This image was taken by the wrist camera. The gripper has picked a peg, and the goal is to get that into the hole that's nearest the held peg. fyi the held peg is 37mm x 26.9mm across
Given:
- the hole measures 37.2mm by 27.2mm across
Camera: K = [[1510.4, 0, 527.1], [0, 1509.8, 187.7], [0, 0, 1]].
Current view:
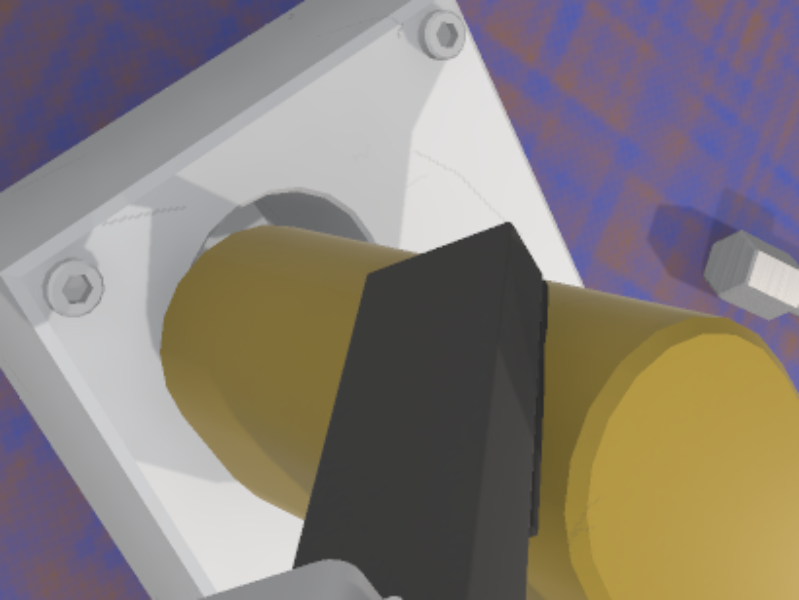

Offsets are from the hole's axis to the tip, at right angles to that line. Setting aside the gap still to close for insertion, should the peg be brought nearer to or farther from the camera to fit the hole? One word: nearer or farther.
farther
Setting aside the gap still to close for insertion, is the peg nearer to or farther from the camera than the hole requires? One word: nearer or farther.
nearer
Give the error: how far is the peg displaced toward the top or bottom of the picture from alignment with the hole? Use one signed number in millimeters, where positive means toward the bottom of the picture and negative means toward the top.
+4.4 mm
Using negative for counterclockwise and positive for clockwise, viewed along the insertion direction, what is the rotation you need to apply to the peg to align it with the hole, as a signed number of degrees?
+8°
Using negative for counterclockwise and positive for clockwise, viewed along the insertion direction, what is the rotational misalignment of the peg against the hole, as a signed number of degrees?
-8°
